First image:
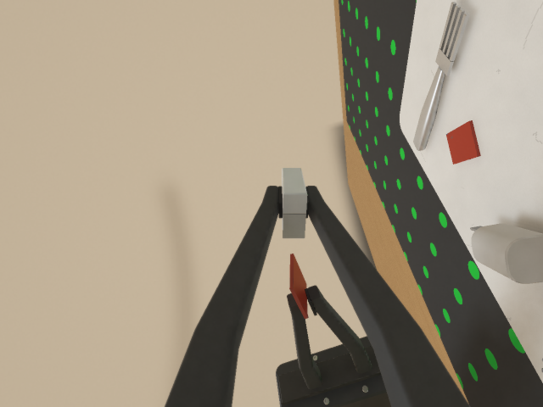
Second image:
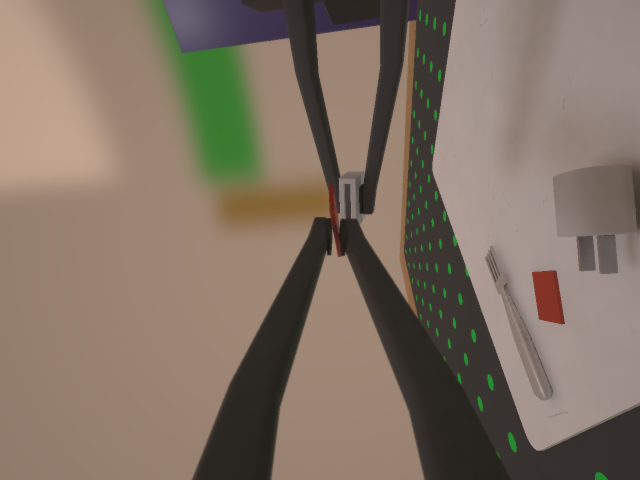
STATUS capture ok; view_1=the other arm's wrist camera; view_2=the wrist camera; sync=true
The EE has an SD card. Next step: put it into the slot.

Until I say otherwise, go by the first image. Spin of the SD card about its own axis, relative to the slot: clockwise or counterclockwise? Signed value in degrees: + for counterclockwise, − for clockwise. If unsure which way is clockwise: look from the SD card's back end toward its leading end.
5

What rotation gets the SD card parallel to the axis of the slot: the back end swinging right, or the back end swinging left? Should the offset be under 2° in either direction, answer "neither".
Left

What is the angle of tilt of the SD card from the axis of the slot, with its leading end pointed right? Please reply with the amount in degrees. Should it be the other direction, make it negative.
-18

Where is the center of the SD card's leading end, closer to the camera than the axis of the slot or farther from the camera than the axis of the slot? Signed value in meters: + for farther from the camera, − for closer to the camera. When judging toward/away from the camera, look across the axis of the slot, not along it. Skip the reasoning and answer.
-0.0074

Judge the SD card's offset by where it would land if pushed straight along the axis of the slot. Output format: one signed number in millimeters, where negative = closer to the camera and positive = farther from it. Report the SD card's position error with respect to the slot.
-7.4

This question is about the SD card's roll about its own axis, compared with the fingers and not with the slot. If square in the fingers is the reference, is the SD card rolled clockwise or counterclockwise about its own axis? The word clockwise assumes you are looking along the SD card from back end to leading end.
Counterclockwise

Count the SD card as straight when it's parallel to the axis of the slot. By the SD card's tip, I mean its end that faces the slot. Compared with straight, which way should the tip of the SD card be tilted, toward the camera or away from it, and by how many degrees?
Away from the camera, 11°

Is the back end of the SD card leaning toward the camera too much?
No

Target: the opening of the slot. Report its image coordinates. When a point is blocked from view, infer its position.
[291, 221]

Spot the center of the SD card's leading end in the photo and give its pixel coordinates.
[291, 269]

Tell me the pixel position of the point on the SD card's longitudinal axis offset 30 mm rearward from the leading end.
[304, 298]

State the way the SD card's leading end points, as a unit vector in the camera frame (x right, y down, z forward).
[-0.31, -0.76, -0.58]

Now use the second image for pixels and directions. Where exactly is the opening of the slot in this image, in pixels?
[347, 204]

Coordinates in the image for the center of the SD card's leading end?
[334, 205]

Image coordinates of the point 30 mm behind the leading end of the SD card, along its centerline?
[336, 232]

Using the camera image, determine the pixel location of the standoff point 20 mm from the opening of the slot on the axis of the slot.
[338, 214]

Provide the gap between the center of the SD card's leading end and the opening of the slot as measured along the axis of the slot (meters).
0.0277 m

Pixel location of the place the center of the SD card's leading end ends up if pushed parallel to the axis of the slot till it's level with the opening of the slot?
[347, 192]

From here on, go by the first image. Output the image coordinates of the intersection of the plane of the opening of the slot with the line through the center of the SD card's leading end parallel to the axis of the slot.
[292, 228]
